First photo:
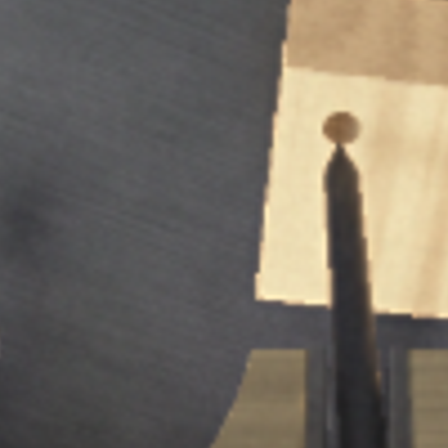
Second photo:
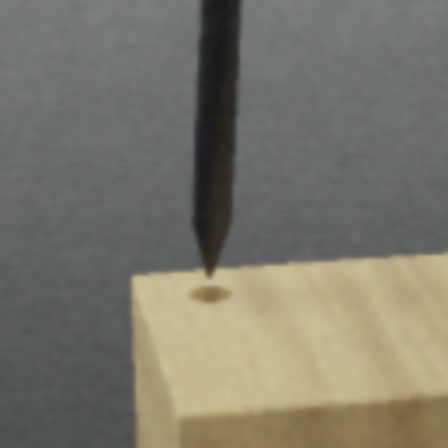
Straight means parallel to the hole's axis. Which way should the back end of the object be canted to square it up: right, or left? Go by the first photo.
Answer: It should be canted left.

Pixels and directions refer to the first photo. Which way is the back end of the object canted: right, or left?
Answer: It's canted right.

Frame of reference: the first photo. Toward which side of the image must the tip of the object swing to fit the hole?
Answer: Right
